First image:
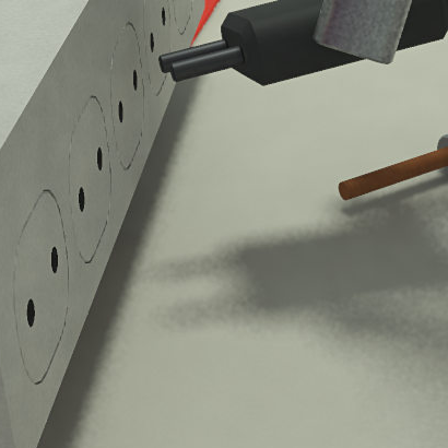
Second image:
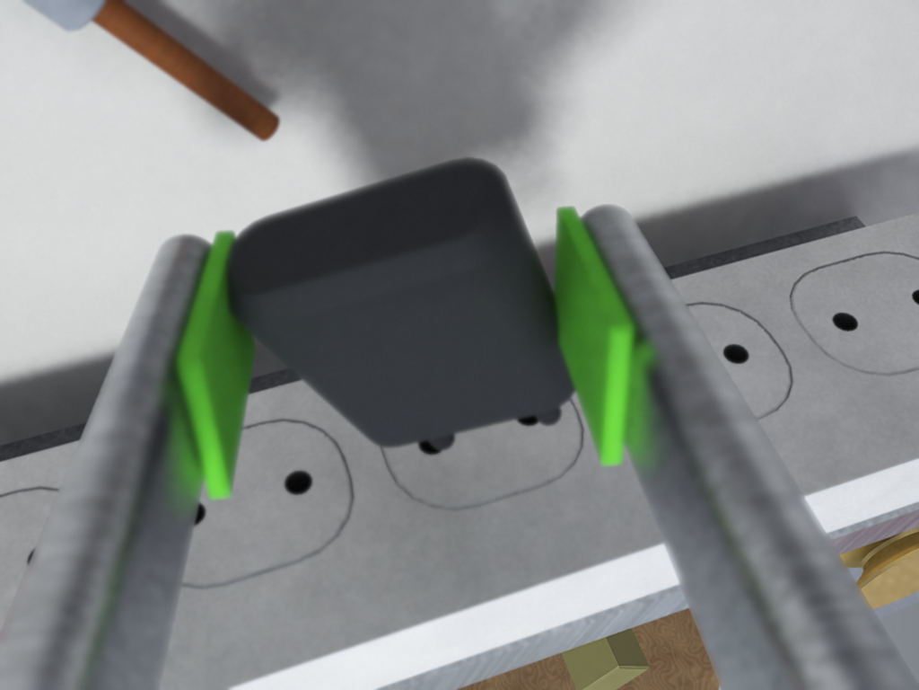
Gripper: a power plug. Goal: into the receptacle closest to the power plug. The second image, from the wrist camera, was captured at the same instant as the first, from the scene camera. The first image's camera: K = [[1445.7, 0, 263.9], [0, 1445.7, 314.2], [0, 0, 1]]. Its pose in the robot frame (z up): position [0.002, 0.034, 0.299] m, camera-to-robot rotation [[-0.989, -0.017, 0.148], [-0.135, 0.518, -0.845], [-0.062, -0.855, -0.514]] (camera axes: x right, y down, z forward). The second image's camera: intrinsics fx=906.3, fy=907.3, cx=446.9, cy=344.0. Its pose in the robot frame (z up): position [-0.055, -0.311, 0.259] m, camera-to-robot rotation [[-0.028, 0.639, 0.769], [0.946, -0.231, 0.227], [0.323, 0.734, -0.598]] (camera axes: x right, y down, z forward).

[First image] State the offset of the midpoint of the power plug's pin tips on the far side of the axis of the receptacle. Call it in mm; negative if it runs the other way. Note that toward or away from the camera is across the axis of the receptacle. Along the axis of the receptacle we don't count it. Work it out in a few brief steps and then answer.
The first image: tip at [165, 69], receptacle at [128, 95]
The second image: tip at [496, 427], receptacle at [480, 429]
Let g be the gap along the axis, d the offset away from the first image's camera, and s the offset downward in the first image
s ≈ -5.8 mm
In the first image it looks 8.8 mm out along the axis: 0.98 g + 0.2 d = 8.8
In the second image it looks 2.7 mm across the axis (right is positive): -1.0 d = 2.7
Solving: g = 9.5 mm, d = -2.7 mm
Answer: -2.7

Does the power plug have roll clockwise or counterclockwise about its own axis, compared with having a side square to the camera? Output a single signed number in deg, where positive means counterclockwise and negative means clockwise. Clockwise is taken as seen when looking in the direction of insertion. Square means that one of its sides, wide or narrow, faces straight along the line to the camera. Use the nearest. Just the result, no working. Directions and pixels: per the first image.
7

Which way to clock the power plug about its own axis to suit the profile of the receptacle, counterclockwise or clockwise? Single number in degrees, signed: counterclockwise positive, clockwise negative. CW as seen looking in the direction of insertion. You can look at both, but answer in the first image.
14

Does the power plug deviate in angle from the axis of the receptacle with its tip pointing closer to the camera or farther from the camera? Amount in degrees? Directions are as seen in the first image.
Closer, 16°
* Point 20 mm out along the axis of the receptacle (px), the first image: [213, 93]
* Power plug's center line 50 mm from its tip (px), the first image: [372, 15]
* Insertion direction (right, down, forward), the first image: [-0.99, 0.00, 0.11]
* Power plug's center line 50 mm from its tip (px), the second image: [396, 289]
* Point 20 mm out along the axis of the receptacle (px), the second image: [482, 362]
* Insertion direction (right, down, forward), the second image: [0.01, 0.63, 0.78]
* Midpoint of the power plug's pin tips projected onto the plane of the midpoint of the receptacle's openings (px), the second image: [494, 456]
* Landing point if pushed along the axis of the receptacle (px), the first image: [124, 69]

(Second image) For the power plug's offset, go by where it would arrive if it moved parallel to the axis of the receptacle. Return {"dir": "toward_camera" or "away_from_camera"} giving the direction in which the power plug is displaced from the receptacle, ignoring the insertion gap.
{"dir": "toward_camera"}
